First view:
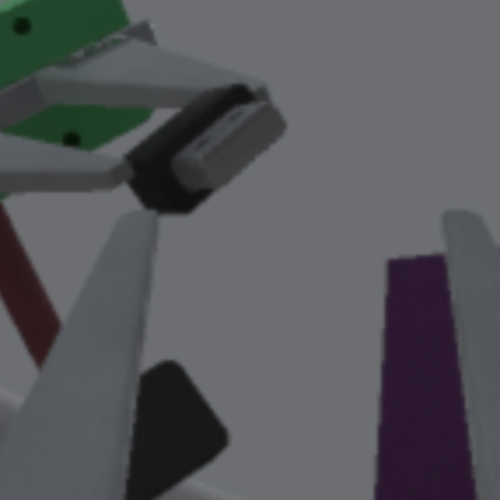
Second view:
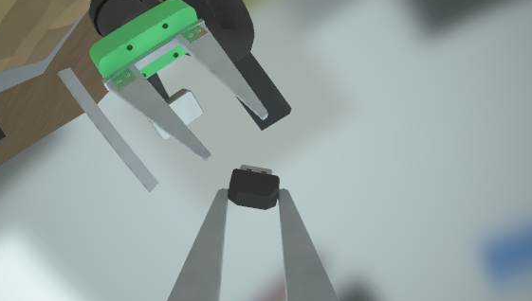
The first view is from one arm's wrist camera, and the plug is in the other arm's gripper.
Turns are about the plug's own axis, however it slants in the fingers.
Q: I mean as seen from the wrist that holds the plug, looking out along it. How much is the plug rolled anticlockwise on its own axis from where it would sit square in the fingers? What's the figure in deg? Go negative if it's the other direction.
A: -9

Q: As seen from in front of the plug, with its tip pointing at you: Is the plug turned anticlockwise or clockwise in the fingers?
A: Anticlockwise

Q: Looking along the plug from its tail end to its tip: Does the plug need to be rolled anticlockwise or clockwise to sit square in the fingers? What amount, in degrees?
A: Anticlockwise, 9°
